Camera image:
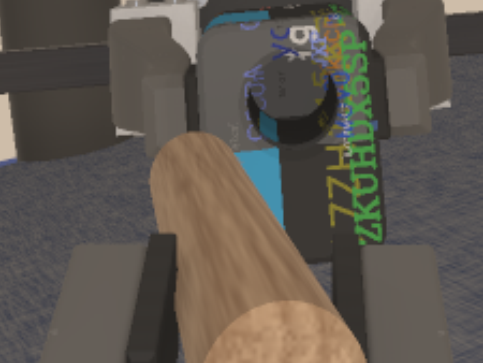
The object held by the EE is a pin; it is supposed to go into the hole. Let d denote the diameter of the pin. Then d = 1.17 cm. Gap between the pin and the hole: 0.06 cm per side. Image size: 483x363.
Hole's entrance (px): (293, 103)
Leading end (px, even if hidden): (194, 177)
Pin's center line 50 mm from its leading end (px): (237, 281)
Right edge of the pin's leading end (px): (231, 176)
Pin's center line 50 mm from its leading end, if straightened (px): (162, 292)
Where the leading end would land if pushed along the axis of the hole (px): (197, 165)
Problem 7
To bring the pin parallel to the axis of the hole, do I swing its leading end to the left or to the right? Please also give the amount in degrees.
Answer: Right, 8 degrees
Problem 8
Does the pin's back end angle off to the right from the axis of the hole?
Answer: Yes
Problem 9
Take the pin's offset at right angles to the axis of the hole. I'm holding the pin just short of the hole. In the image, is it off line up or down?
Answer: down
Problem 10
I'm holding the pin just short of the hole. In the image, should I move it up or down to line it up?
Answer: up
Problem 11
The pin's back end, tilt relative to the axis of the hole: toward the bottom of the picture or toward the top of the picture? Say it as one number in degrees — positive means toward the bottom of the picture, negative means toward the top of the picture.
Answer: -1
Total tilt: 8 degrees
